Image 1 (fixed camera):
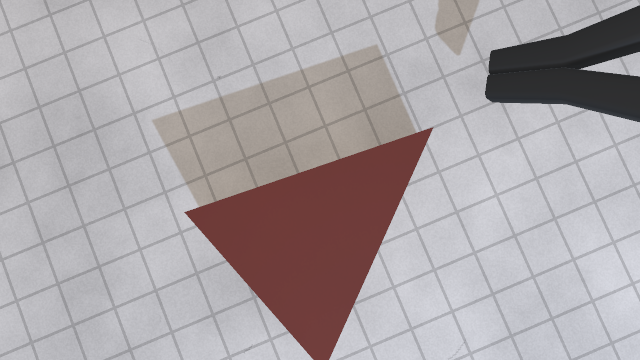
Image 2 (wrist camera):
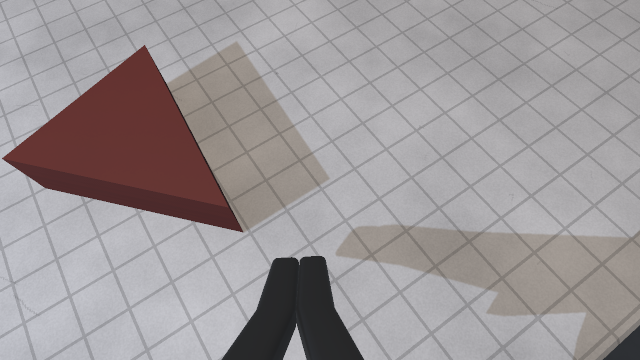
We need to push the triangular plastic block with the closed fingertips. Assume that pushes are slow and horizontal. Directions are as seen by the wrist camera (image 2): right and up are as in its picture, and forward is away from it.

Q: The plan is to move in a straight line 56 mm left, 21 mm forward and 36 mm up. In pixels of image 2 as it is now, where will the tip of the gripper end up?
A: (163, 165)

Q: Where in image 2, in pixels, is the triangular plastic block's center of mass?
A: (137, 147)

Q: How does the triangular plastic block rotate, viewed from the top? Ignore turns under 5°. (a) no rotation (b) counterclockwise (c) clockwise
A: a

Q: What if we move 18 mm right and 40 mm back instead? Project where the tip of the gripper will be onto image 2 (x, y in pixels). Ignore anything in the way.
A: (365, 304)

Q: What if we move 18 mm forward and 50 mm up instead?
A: (301, 130)

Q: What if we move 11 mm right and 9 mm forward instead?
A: (330, 262)

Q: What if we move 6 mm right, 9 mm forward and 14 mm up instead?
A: (318, 225)

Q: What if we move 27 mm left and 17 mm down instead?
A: (222, 318)
